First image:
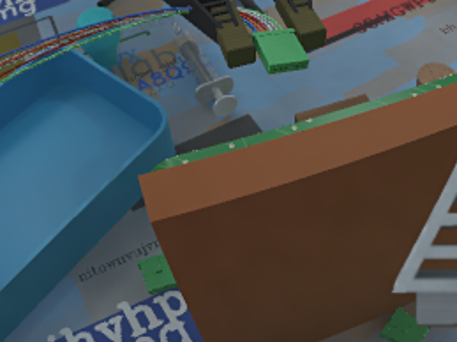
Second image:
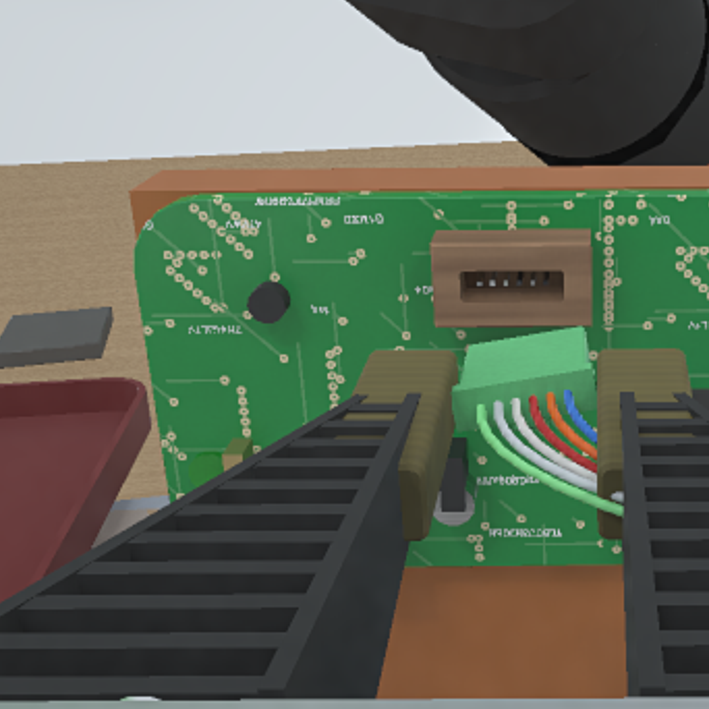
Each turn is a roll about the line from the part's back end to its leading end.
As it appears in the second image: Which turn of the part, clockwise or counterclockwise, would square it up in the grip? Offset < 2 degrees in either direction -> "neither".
Clockwise
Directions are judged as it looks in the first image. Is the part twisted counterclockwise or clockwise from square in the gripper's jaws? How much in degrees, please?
9.3 degrees clockwise
